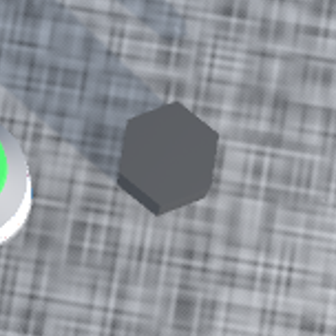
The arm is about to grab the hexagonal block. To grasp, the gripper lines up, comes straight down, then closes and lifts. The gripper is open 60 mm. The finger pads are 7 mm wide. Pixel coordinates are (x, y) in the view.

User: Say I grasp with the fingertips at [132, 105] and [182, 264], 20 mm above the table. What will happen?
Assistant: It's held firmly, and lifts cleanly.
